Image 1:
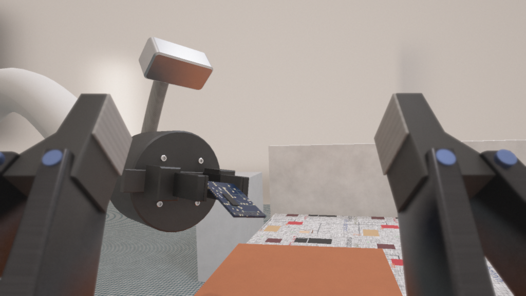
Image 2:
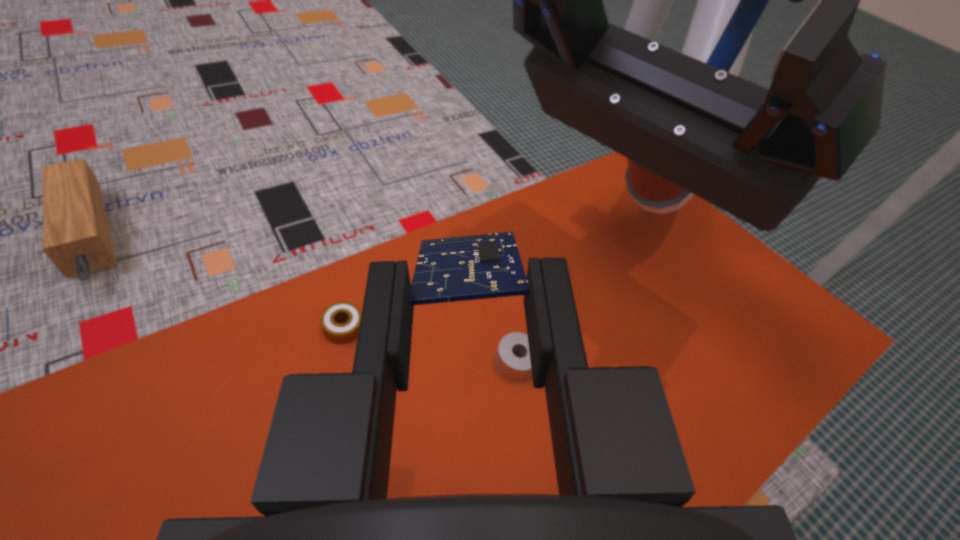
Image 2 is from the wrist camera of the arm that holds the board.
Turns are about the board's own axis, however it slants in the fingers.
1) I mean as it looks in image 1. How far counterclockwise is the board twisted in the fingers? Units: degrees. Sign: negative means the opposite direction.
-5
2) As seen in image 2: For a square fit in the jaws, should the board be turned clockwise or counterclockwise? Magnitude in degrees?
Clockwise, 5°
